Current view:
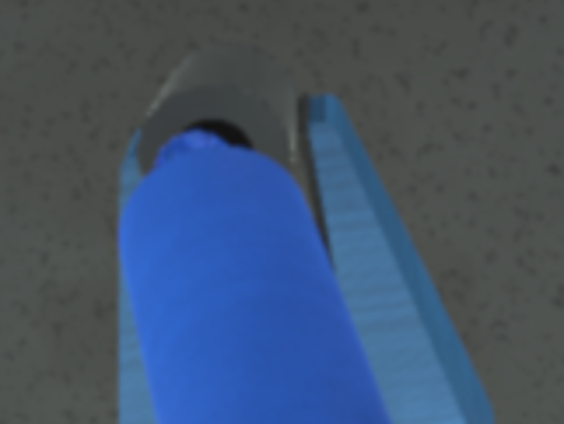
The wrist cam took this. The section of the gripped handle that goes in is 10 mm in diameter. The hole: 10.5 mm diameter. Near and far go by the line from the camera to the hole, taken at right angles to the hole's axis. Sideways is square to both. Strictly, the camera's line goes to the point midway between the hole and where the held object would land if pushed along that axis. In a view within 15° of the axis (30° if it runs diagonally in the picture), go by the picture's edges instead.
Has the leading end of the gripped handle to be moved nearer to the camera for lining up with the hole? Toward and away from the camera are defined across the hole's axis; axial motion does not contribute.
Yes

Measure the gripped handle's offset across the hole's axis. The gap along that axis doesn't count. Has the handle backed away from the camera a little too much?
Yes

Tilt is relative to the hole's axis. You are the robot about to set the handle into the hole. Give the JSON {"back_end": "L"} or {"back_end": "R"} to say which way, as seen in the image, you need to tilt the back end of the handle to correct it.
{"back_end": "L"}

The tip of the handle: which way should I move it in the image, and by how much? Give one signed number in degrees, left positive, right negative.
-12.7°

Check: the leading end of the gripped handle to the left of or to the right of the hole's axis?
Left

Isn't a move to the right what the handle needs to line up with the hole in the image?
Yes

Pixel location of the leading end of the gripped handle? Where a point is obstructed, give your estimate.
(194, 166)

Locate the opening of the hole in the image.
(213, 156)

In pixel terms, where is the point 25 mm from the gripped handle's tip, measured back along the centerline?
(218, 246)

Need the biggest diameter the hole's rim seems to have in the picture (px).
82 px

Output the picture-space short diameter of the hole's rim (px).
75 px

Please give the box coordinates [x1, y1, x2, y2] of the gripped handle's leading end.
[155, 130, 232, 200]

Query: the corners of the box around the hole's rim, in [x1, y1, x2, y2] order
[172, 118, 254, 194]

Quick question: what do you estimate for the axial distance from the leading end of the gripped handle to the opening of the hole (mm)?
4 mm

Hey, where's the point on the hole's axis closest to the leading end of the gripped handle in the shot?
(210, 165)

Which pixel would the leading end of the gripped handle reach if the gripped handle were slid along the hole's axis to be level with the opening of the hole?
(197, 157)

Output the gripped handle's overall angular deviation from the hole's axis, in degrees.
12.8 degrees
